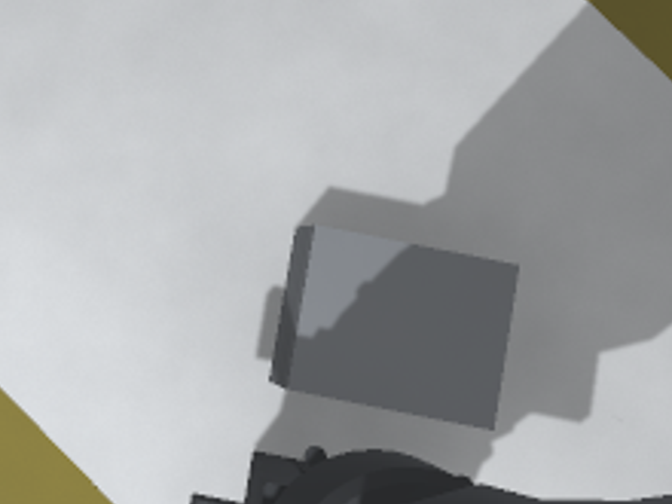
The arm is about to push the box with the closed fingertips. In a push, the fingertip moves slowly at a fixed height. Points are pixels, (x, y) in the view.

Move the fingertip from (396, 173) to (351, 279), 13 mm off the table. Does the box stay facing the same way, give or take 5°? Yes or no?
No
